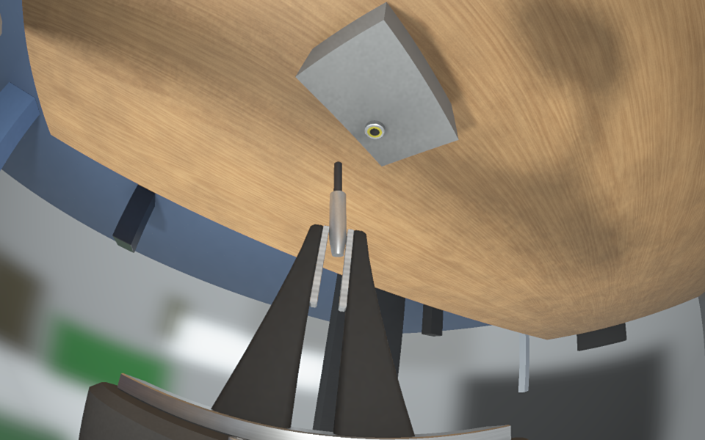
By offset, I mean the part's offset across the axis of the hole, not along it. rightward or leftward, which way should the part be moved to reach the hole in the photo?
rightward
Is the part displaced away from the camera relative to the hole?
Yes
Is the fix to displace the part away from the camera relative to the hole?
No
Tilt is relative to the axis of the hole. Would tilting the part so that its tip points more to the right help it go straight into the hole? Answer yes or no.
yes
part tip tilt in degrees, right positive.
-9.3
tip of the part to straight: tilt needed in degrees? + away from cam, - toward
+3.6°
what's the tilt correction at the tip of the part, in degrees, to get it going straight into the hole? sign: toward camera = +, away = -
-3.6°
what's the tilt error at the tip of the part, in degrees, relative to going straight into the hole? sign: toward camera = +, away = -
+3.6°
